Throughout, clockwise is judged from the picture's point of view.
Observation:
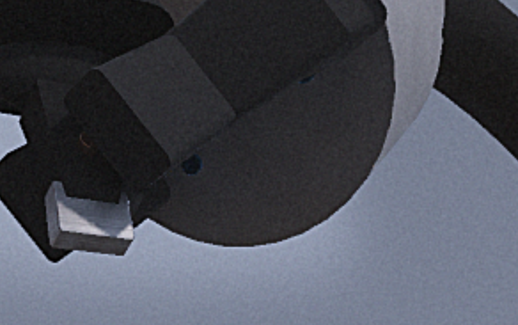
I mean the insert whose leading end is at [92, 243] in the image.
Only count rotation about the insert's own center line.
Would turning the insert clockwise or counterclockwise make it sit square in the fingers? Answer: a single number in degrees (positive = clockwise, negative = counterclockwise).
20
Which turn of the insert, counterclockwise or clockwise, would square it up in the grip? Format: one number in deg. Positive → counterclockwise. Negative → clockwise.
-20
